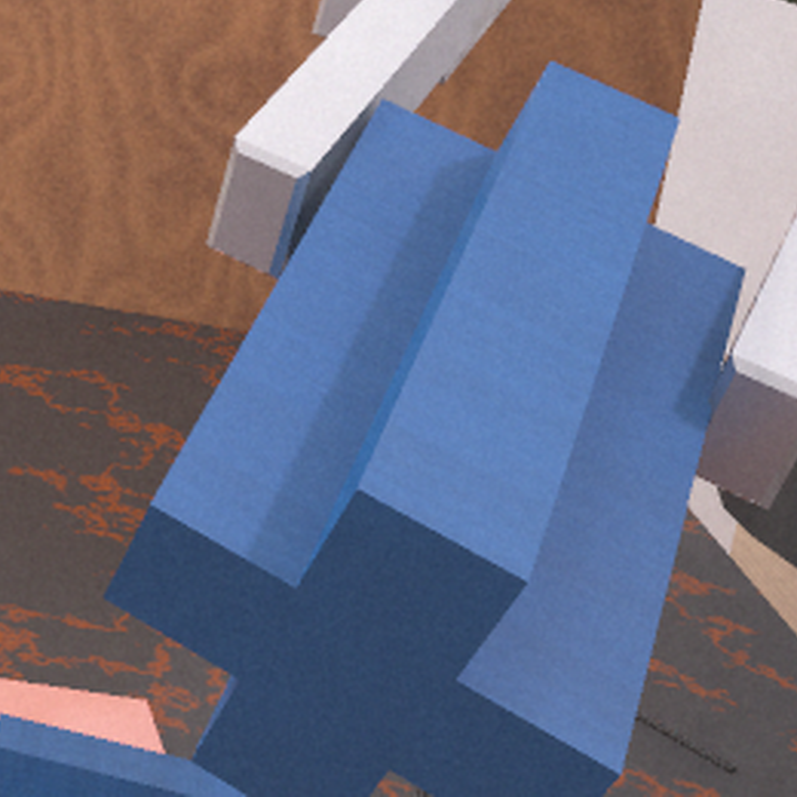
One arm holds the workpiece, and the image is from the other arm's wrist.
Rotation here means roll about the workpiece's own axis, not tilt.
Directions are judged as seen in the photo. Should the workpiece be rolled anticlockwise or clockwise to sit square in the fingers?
anticlockwise

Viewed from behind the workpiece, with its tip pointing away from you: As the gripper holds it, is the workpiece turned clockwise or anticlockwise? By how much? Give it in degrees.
7.5 degrees anticlockwise

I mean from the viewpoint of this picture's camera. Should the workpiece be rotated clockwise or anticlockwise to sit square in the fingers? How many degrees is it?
7.5 degrees anticlockwise
